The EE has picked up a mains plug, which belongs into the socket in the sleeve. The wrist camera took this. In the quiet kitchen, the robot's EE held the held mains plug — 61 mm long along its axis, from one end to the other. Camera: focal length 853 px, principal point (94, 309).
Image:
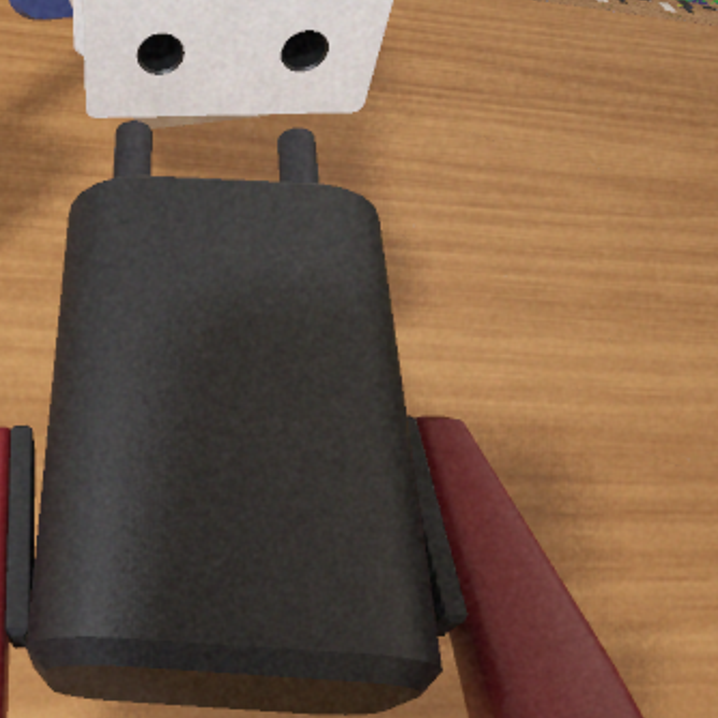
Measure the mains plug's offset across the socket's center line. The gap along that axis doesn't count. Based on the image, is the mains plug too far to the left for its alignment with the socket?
Yes

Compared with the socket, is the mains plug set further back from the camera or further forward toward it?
Further forward

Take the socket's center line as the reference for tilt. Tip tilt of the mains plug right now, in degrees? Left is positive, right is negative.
-8°

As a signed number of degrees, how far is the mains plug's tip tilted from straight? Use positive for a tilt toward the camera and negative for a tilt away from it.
+8°
